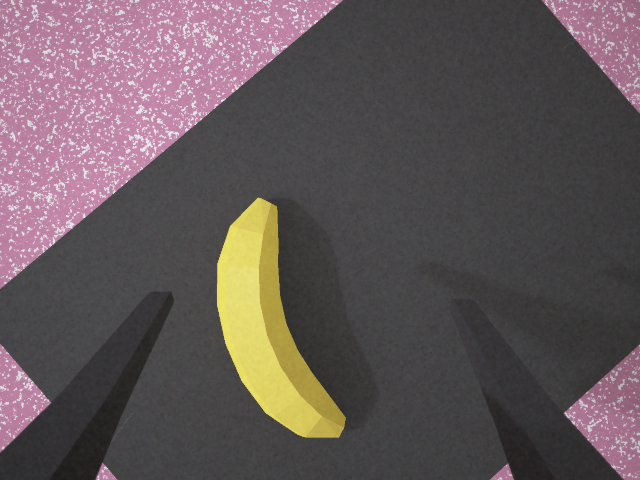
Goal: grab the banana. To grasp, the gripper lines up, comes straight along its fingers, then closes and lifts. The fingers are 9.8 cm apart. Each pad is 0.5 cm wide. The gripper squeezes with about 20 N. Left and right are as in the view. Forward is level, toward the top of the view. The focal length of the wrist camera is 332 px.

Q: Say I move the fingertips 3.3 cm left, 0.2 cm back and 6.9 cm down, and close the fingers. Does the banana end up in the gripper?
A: Yes

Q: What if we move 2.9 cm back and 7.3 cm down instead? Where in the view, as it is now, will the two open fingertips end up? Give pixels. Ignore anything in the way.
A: (227, 328) and (398, 331)

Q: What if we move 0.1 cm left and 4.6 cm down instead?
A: (211, 281) and (410, 286)
